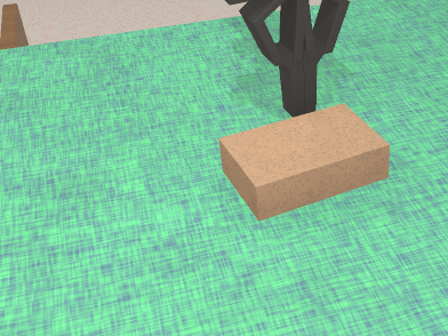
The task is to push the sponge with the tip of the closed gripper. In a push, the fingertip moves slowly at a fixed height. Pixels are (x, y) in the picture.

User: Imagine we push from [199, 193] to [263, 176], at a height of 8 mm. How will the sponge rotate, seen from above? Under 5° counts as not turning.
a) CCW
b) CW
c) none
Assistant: c
